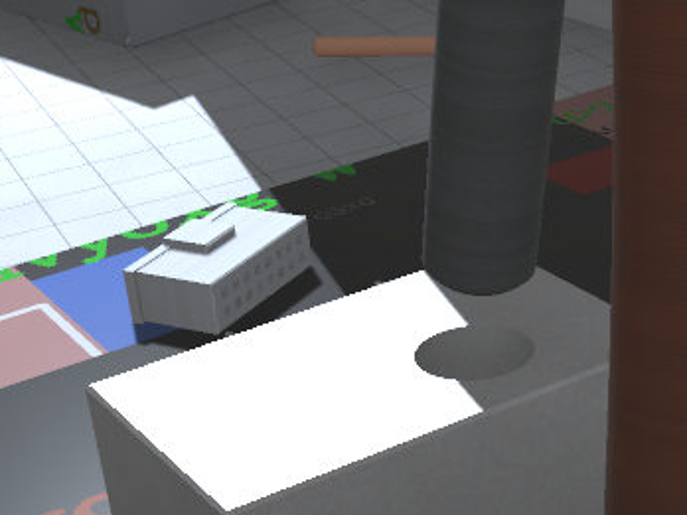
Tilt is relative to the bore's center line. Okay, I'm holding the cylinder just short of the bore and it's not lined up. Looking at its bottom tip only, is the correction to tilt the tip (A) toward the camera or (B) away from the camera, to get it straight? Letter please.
A

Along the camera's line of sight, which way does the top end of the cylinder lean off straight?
Toward the camera

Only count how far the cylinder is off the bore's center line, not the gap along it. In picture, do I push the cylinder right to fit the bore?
No

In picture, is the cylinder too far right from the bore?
Yes

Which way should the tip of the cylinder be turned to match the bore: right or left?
Right

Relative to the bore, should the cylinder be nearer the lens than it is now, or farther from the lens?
Nearer

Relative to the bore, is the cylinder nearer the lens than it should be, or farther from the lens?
Farther

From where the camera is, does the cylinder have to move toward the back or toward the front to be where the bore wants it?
front
